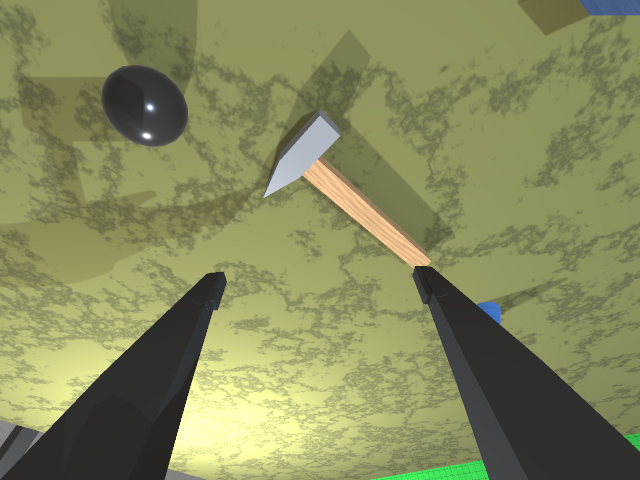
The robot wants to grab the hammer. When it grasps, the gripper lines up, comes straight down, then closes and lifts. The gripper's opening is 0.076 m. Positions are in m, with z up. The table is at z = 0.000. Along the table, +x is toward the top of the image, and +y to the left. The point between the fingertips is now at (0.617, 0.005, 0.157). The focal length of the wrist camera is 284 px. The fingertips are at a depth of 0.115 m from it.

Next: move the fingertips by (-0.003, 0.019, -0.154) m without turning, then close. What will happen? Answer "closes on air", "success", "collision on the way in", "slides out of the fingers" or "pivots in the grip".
success
